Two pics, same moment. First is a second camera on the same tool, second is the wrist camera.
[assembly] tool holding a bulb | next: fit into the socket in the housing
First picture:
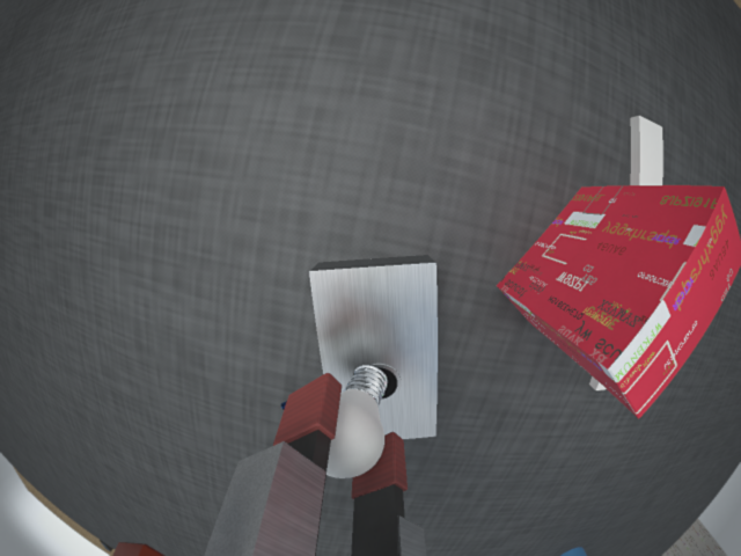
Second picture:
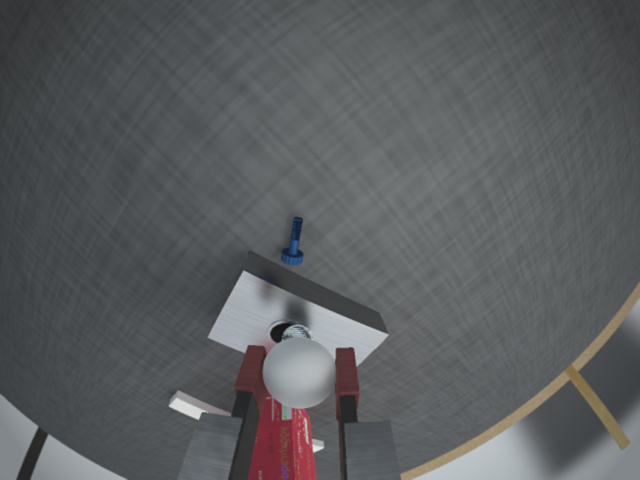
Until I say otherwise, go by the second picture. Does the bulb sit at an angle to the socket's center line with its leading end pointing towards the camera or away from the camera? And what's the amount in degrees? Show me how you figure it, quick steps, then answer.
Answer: If it were straight, the bulb would be seen about 46° from end-on
It's seen about 26° from end-on
Its tail end leans 46 - 26 = 20° towards the camera, so its leading end points away from the camera
Answer: 20 degrees away
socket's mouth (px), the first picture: (378, 384)
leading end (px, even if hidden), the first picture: (370, 378)
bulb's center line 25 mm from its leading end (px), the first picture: (352, 416)
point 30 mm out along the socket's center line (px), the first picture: (378, 422)
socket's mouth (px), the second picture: (286, 334)
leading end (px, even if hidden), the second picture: (297, 337)
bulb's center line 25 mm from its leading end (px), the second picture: (298, 359)
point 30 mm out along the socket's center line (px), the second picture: (286, 376)
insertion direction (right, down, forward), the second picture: [-0.11, -0.42, 0.90]
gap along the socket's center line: 2.7 mm
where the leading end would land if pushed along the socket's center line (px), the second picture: (297, 334)
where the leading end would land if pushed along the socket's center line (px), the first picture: (370, 375)
